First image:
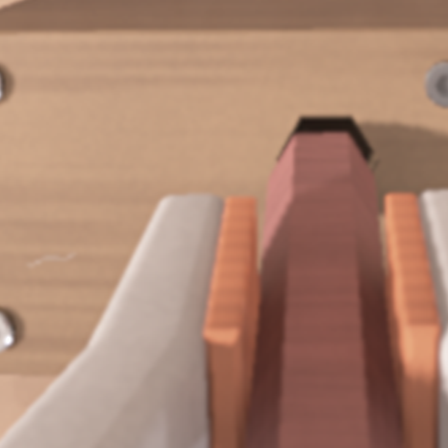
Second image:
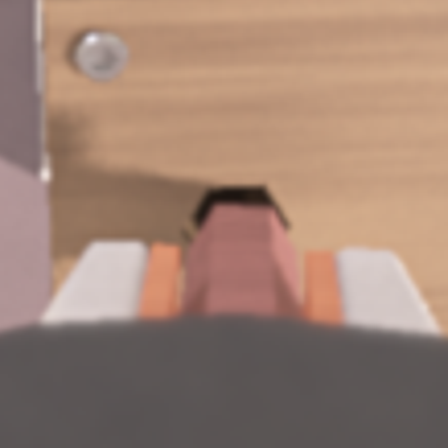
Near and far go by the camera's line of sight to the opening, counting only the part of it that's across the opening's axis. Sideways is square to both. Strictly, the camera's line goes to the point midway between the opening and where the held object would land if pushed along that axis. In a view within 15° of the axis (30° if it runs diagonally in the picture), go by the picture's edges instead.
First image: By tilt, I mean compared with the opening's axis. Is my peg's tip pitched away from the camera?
No.
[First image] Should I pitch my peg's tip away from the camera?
Yes.
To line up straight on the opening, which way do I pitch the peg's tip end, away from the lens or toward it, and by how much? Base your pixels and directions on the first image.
Away from the lens, 5°
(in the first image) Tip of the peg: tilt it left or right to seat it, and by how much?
Right by 10°
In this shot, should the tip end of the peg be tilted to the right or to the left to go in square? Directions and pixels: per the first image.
It should be tilted to the right.
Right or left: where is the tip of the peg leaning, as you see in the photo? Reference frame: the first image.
left
